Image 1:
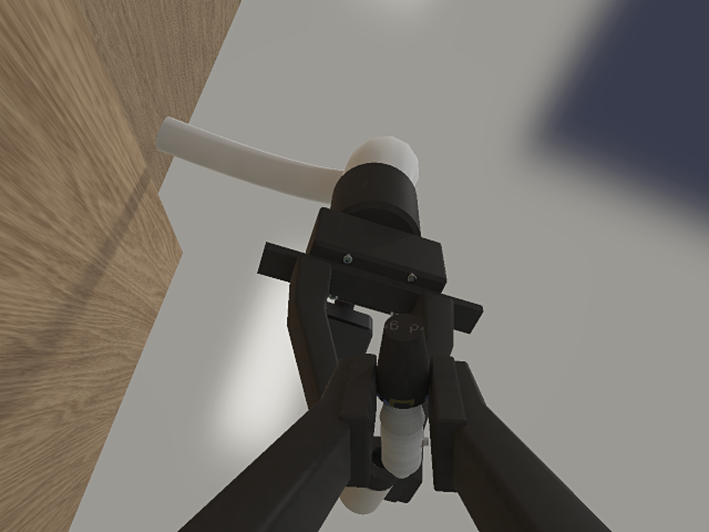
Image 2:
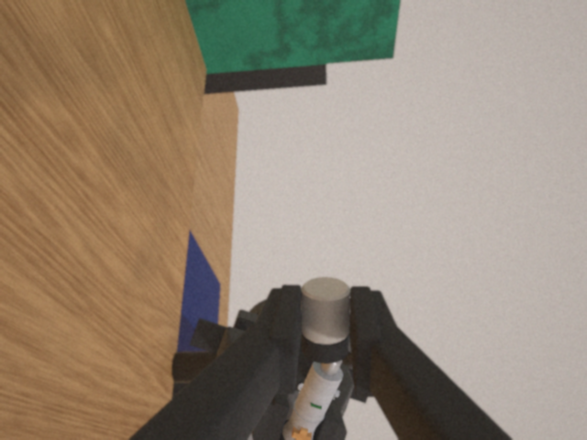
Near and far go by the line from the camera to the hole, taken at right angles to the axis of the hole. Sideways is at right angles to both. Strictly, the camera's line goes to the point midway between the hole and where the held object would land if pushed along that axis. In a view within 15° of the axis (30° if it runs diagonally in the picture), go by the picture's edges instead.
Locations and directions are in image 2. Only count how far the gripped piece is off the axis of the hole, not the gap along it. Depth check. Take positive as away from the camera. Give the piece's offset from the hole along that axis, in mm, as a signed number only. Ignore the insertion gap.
+8.9

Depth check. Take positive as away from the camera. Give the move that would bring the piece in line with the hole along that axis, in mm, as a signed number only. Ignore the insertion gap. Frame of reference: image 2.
-8.9

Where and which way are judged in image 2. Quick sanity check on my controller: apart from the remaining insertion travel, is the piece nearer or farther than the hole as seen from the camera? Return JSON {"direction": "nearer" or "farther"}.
{"direction": "farther"}

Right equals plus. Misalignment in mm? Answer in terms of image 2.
3.1 mm

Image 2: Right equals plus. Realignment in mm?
-3.1 mm

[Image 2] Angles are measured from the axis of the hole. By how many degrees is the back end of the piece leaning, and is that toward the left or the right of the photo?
20°, toward the left.

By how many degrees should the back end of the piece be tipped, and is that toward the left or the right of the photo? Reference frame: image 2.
20°, toward the right.
